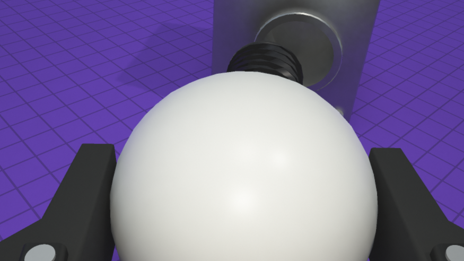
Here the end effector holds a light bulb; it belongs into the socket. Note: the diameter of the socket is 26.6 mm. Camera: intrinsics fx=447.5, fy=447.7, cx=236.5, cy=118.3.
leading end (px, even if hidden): (264, 74)
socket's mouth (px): (296, 55)
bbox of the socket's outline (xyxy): [260, 21, 333, 87]
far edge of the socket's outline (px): (286, 86)
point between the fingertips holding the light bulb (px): (242, 180)
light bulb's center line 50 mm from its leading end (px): (248, 171)
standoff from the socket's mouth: 16.2 mm
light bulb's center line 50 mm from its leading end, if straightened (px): (230, 169)
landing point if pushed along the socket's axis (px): (272, 53)
